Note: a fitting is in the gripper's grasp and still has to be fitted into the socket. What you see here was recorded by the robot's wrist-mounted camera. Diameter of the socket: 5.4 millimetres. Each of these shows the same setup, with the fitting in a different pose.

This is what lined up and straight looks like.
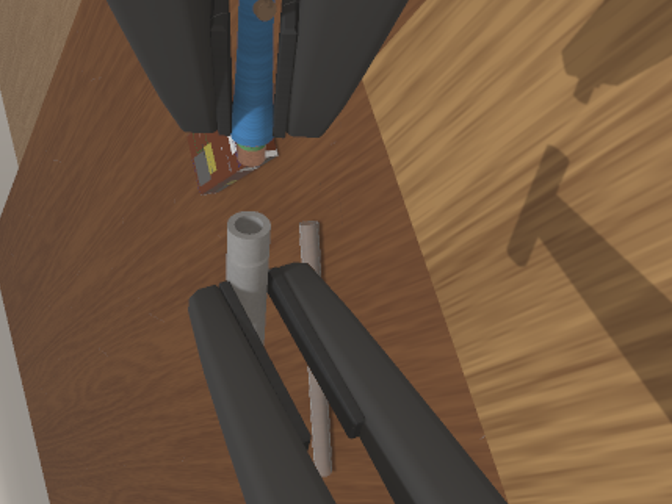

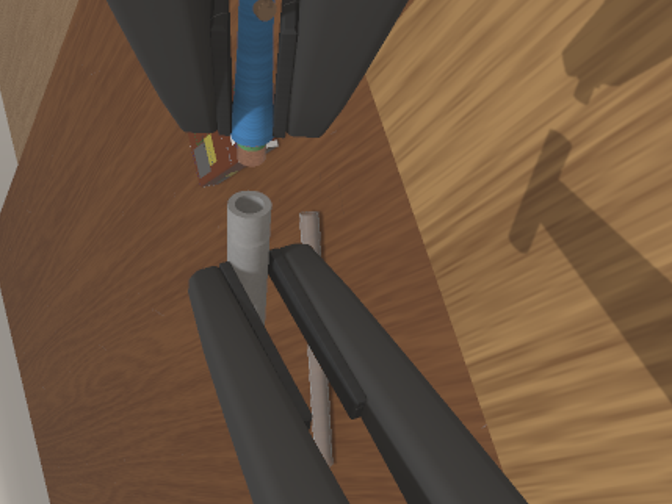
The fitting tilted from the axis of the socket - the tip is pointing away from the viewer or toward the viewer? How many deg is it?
0.0°
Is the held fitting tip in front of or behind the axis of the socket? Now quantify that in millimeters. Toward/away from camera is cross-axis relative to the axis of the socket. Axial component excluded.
1.5 mm in front
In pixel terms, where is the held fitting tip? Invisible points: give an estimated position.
(251, 158)
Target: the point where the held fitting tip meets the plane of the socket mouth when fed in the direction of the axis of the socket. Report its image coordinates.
(249, 209)

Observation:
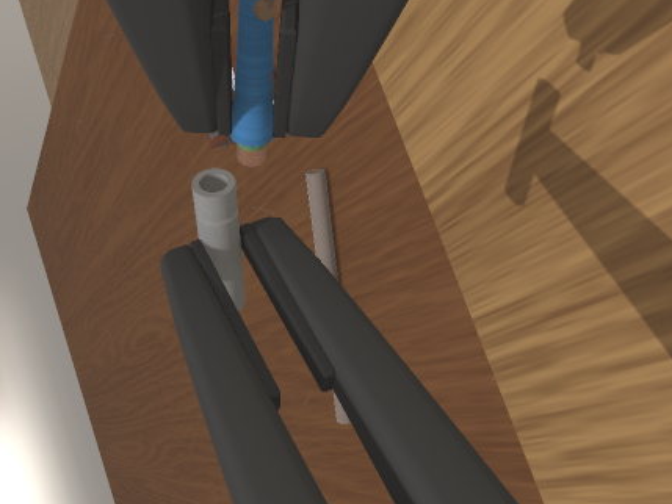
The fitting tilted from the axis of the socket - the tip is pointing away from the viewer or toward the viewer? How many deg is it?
3.0° toward
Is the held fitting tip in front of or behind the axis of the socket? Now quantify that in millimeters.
4.4 mm in front
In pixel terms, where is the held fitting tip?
(251, 158)
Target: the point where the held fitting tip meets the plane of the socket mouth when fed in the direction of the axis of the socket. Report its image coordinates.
(253, 195)

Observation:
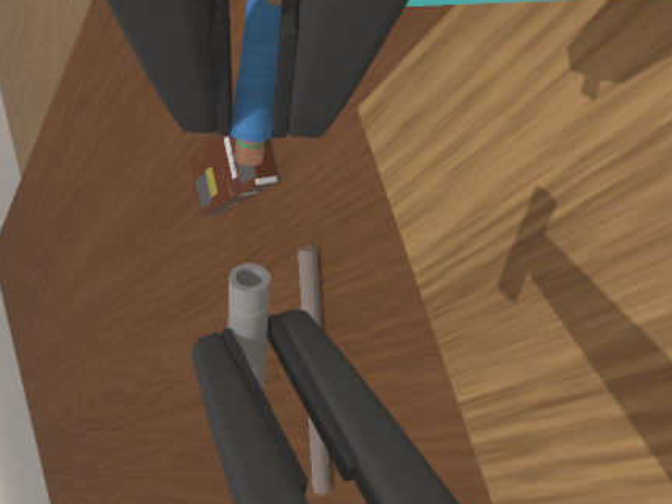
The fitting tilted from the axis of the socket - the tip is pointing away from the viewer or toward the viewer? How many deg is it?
10.6° toward
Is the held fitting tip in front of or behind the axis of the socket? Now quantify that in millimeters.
1.0 mm in front
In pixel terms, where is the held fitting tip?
(248, 160)
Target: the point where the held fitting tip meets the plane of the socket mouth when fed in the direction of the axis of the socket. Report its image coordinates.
(244, 280)

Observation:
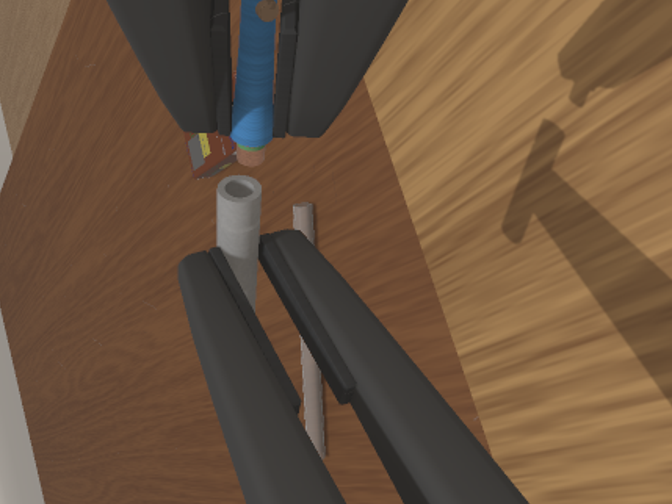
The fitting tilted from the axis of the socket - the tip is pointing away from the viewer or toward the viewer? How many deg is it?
0.2° away
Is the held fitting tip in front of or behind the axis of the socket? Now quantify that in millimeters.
2.6 mm in front
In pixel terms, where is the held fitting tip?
(250, 158)
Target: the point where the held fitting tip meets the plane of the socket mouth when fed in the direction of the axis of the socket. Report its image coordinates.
(248, 197)

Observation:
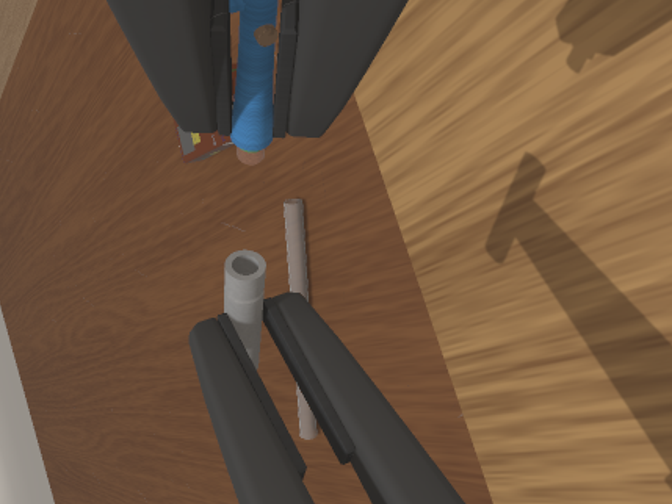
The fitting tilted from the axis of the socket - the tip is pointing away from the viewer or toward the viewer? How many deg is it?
7.3° away
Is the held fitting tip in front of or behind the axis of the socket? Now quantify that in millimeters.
1.7 mm behind
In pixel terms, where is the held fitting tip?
(250, 154)
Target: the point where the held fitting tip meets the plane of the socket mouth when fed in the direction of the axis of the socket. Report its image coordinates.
(245, 258)

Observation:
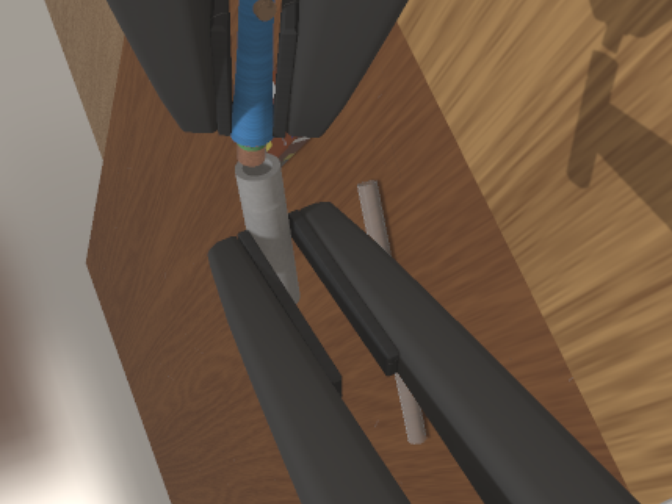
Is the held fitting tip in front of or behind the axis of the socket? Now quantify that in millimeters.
1.1 mm in front
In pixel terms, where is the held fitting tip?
(251, 158)
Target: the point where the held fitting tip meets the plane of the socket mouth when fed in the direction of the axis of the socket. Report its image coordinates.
(253, 171)

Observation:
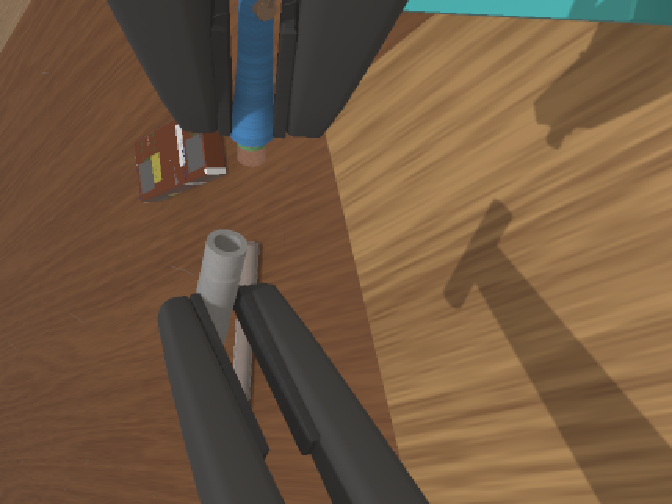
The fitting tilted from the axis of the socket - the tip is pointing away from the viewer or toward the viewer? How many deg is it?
2.0° away
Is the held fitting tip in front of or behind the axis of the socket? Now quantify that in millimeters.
3.8 mm in front
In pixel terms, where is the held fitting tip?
(251, 158)
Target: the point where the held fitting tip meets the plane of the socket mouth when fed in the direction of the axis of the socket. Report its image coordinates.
(229, 256)
